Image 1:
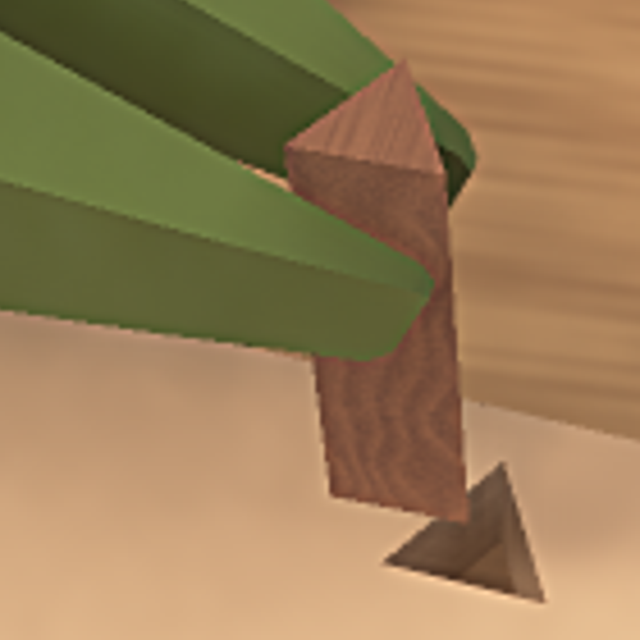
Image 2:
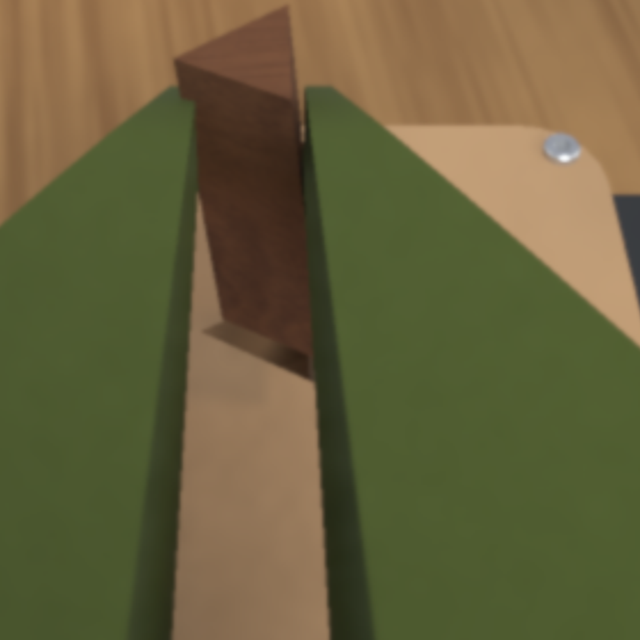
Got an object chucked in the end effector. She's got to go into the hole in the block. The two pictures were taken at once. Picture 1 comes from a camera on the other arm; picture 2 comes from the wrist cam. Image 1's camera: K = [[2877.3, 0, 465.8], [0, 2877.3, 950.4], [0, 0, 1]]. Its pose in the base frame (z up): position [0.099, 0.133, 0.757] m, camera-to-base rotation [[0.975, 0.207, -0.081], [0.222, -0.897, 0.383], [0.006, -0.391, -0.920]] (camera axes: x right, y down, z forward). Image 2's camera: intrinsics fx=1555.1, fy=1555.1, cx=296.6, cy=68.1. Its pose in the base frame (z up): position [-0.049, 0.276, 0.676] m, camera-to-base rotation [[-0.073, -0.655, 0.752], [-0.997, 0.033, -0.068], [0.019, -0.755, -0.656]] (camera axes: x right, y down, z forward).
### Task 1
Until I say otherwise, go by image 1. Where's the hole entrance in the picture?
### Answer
x=477, y=542

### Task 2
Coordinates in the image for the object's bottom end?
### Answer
x=411, y=478

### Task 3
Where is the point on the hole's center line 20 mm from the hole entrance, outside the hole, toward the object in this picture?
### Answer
x=479, y=419

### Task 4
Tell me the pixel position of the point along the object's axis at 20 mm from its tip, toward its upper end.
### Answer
x=396, y=323

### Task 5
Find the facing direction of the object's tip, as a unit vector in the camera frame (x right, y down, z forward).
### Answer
[0.04, 0.49, 0.87]

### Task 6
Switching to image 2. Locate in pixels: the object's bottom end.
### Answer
x=286, y=314

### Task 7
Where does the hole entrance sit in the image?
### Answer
x=275, y=331

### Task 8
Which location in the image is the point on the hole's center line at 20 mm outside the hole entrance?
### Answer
x=277, y=215

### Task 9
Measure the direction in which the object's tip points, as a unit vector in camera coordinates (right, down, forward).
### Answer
[0.08, 0.70, 0.71]

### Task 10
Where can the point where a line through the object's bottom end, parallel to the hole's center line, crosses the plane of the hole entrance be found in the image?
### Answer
x=285, y=370

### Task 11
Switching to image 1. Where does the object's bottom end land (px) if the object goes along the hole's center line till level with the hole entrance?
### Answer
x=412, y=537

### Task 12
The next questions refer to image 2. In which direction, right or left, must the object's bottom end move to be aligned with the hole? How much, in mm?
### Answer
1 mm left

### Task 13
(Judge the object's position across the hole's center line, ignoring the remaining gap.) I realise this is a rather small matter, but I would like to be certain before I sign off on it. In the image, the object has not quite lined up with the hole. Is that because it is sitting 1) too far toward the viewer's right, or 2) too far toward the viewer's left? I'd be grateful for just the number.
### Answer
1

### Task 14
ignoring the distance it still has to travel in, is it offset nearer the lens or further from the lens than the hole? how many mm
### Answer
nearer the lens, 6 mm

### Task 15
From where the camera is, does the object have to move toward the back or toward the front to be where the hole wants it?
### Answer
back

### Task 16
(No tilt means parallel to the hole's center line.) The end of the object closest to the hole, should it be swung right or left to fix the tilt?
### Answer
It should be swung left.

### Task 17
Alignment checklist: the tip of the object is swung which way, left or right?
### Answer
right

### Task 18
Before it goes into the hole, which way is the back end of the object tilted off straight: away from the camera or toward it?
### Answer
The back end is tilted 4.6° toward the camera.

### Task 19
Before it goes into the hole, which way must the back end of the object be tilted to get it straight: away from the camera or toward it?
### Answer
The back end must be tilted 4.6° away from the camera.
